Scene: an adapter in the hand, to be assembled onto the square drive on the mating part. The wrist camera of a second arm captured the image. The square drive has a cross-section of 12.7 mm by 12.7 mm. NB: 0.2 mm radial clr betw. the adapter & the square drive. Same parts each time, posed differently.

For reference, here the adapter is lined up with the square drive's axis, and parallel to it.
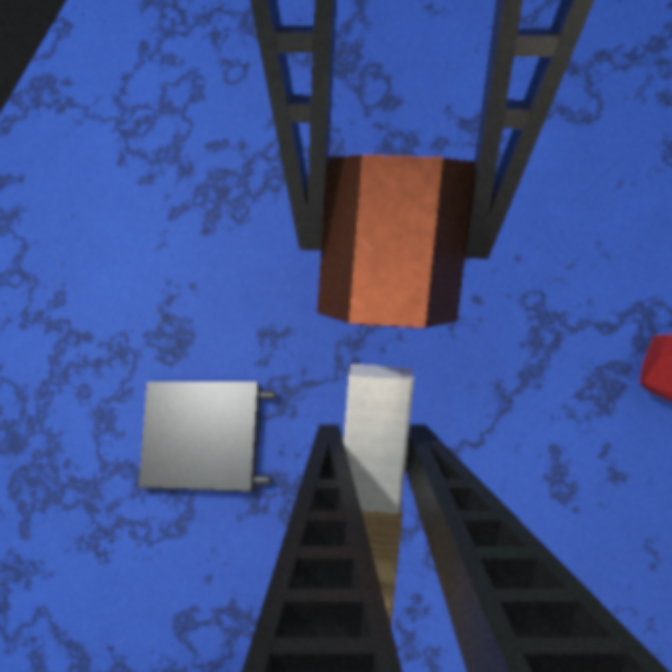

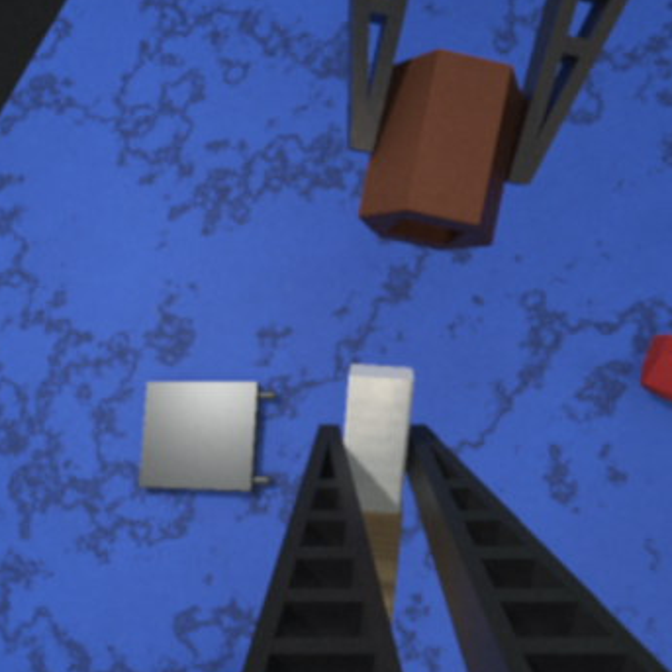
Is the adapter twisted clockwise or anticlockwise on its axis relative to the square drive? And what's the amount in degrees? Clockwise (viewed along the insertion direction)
11° anticlockwise
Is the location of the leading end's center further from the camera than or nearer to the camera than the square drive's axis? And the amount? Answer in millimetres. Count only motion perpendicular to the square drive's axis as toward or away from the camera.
6.3 mm further
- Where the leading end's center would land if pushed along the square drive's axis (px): (410,368)
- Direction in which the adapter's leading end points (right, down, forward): [-0.19, 0.98, 0.04]
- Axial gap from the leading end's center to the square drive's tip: 27.6 mm

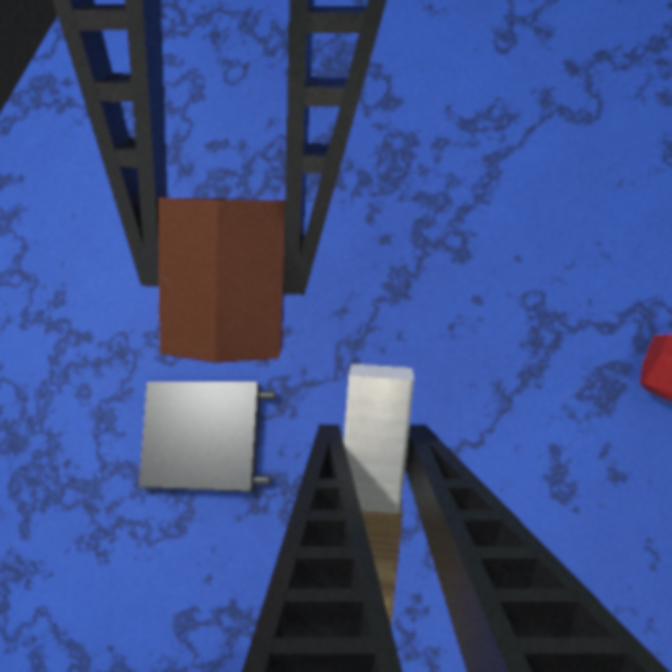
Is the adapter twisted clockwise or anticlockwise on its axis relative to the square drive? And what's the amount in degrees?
26° clockwise
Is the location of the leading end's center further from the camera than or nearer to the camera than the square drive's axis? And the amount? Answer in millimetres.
1.6 mm further
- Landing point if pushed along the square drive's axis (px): (222,361)
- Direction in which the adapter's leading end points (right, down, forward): [-0.02, 0.95, 0.30]
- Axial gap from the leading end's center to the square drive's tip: 2.3 mm

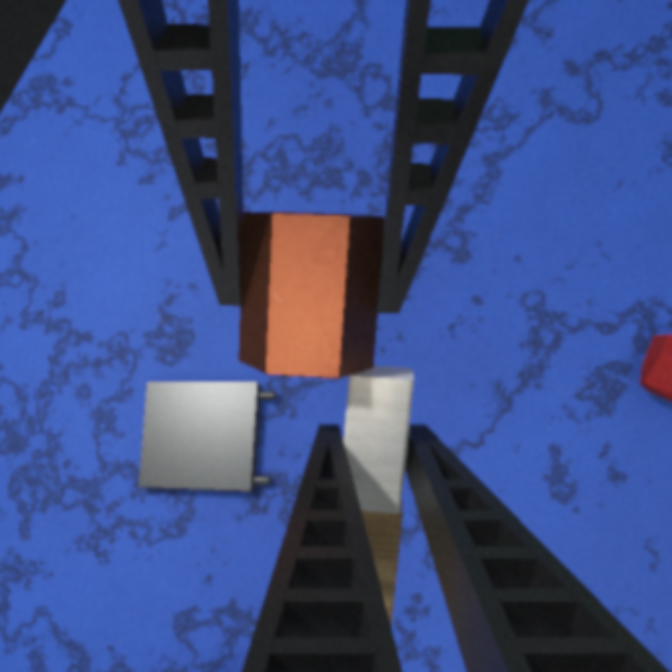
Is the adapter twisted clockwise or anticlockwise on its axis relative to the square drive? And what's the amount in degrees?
2° anticlockwise
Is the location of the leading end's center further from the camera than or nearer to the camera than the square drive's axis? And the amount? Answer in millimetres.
0.4 mm further
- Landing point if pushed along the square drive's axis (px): (305,366)
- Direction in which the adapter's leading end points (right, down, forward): [-0.03, 0.95, 0.30]
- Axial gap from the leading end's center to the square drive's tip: 0.3 mm

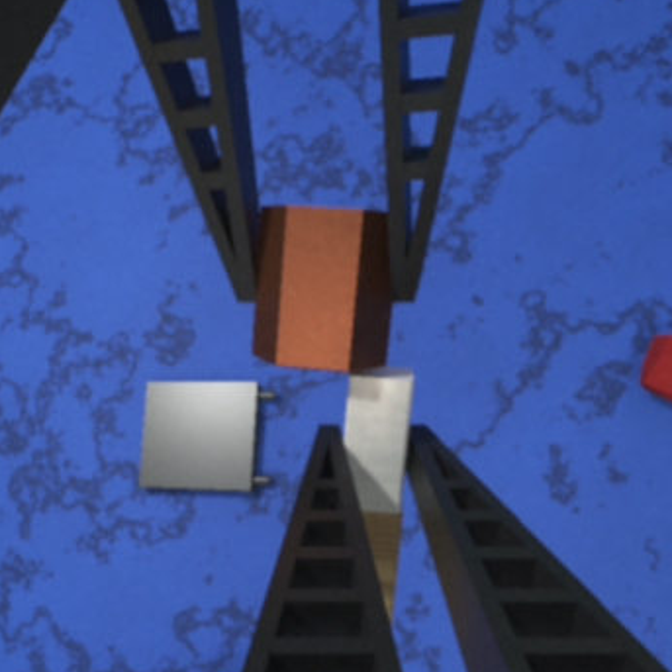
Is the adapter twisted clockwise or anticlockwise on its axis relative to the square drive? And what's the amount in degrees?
2° clockwise
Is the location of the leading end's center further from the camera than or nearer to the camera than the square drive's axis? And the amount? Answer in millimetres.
0.6 mm further
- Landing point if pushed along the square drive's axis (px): (317,367)
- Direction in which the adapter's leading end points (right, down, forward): [-0.06, 0.96, 0.26]
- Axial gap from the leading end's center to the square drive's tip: 1.3 mm

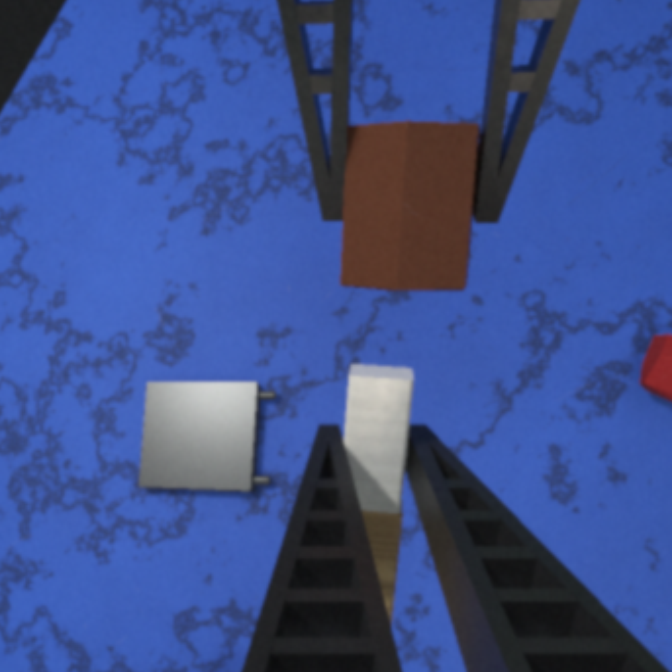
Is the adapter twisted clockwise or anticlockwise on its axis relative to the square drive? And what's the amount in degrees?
23° anticlockwise
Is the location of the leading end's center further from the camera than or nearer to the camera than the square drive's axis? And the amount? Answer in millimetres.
5.9 mm further
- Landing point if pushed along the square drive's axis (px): (396,367)
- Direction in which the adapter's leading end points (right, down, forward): [-0.01, 0.96, 0.28]
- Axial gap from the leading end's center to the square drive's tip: 17.0 mm

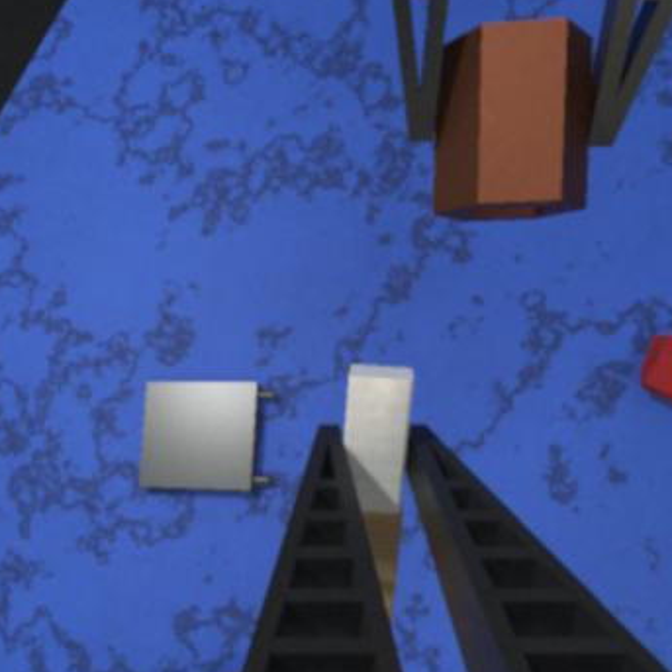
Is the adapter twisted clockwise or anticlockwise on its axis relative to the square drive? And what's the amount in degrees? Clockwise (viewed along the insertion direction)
0°
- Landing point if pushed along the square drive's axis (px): (487,379)
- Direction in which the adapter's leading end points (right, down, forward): [0.02, 0.99, 0.15]
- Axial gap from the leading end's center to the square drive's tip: 32.1 mm

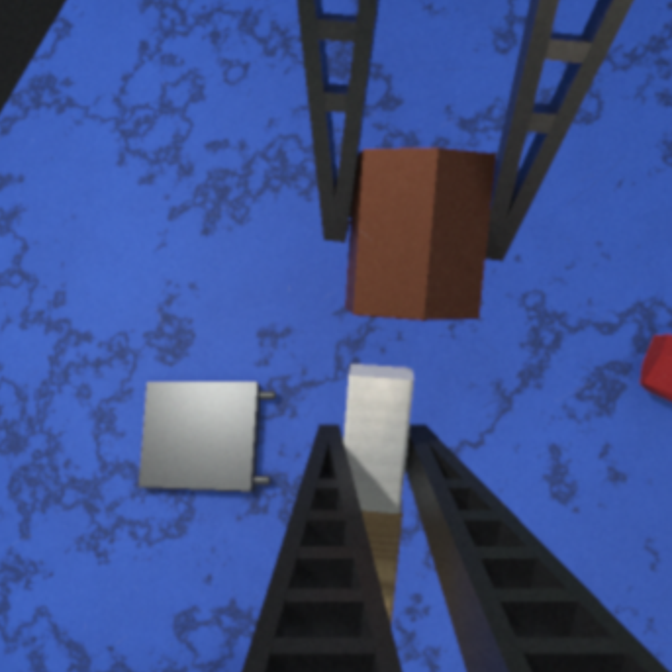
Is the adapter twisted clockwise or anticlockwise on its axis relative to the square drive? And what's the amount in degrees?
21° clockwise
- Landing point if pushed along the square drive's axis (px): (403,373)
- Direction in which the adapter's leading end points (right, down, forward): [-0.03, 0.97, 0.25]
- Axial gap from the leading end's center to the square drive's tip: 11.9 mm
